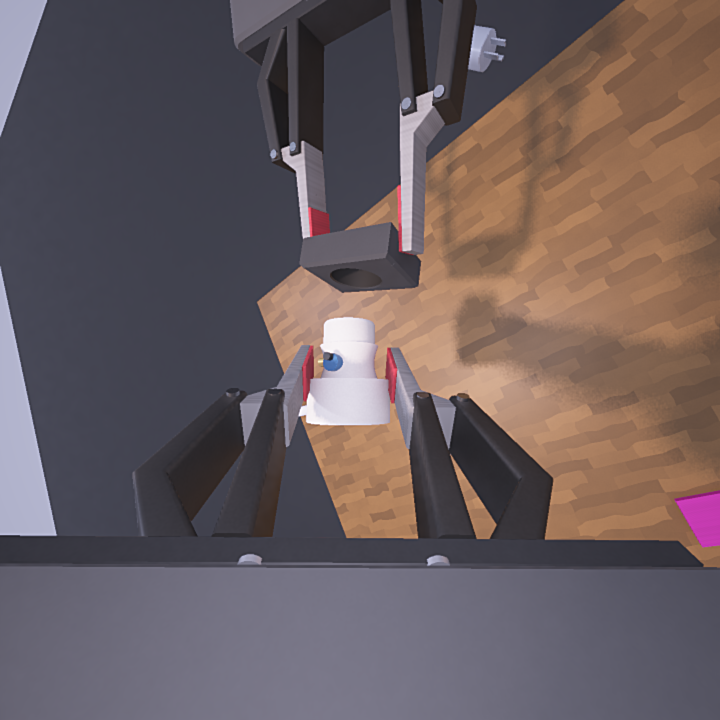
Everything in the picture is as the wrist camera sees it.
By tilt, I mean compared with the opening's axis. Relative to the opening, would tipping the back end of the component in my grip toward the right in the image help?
No
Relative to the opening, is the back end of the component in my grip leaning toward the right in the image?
Yes
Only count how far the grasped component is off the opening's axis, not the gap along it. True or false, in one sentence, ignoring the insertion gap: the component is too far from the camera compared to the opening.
False, it is not too far from the camera.
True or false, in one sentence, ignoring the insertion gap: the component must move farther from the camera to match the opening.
True, it must move farther from the camera.
